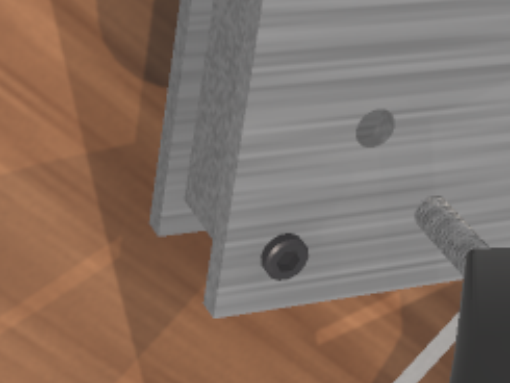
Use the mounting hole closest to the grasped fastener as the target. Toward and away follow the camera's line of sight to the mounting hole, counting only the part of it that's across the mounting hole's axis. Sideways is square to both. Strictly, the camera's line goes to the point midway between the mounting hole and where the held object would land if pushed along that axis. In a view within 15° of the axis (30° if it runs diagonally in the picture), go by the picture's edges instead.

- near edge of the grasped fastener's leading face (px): (420, 200)
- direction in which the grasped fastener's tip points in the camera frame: [-0.46, -0.35, 0.81]
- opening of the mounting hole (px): (375, 128)
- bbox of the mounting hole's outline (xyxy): [355, 109, 394, 147]
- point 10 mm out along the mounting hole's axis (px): (432, 189)
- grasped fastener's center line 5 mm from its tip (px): (460, 244)
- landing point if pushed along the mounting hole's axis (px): (363, 137)
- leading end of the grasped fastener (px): (430, 211)
